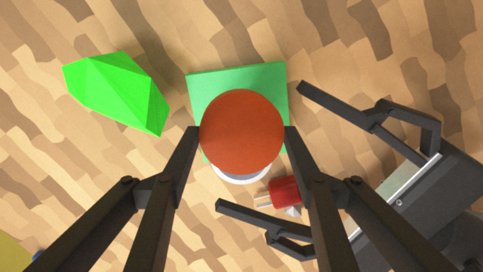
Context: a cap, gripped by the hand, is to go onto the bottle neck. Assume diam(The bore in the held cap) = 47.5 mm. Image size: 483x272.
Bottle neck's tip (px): [241, 158]
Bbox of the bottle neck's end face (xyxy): [210, 129, 272, 184]
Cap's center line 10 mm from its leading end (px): [241, 131]
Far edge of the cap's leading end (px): [240, 164]
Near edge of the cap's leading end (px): [240, 88]
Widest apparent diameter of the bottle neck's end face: 62 px
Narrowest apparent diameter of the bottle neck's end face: 54 px
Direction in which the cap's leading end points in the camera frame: [-0.06, -0.28, 0.96]
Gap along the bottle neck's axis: 5.2 mm
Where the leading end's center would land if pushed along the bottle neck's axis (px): [240, 124]
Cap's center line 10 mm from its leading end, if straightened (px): [240, 134]
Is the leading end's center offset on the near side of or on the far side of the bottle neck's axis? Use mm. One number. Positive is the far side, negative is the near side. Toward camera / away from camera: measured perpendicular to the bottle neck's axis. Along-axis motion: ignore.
-25.3
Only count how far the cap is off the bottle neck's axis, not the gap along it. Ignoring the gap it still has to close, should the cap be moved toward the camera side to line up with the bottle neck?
No
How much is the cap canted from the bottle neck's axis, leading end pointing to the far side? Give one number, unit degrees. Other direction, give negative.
+8
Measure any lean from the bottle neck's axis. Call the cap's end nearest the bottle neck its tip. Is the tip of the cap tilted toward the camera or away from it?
away
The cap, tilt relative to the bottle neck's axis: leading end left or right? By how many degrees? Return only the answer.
Left, 4°
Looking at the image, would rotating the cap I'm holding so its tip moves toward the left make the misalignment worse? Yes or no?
Yes
